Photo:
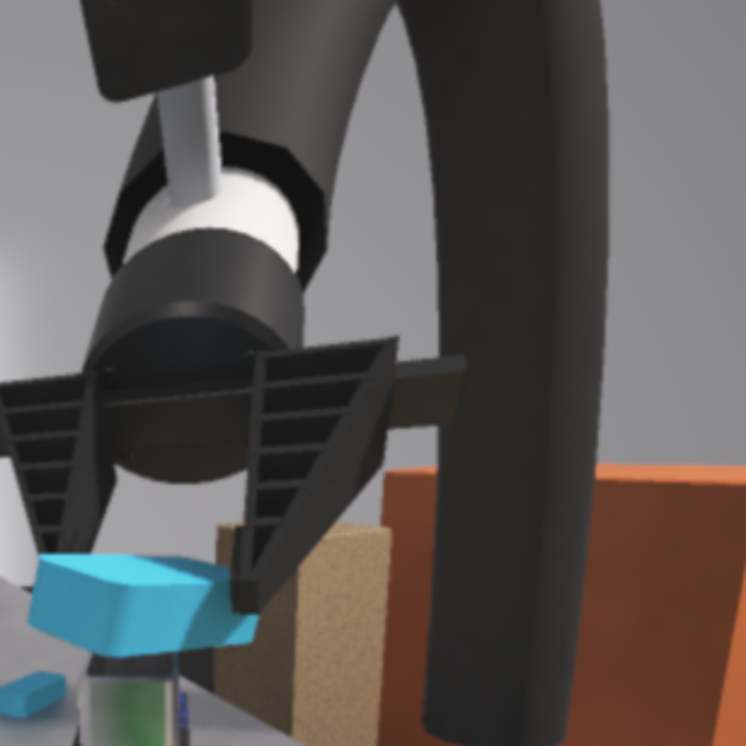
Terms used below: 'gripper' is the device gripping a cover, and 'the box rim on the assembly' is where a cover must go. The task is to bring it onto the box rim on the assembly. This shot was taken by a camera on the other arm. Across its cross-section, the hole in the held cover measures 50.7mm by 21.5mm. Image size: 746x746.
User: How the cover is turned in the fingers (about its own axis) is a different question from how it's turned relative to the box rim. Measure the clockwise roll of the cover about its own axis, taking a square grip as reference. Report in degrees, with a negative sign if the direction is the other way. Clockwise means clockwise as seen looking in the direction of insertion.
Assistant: +28

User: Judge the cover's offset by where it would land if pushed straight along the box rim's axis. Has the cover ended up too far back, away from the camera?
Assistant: No

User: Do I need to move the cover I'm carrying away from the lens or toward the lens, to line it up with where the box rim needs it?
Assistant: I need to move it away from the lens.

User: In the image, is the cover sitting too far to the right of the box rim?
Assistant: Yes

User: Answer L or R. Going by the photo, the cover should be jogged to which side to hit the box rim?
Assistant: L

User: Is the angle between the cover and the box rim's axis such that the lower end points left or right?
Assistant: left

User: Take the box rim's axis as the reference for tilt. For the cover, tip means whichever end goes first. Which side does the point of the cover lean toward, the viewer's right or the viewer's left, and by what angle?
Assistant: The viewer's left, 13°

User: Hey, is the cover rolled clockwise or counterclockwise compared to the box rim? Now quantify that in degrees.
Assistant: 37° clockwise

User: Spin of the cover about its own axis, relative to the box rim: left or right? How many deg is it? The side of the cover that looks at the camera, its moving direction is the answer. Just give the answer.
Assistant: 37° left
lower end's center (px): (143, 632)
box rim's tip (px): (132, 650)
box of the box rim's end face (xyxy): [76, 624, 179, 681]
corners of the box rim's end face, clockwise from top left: (96, 625), (177, 624), (179, 681), (76, 681)
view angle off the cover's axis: 77°
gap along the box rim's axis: 6 mm
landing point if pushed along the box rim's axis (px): (143, 657)
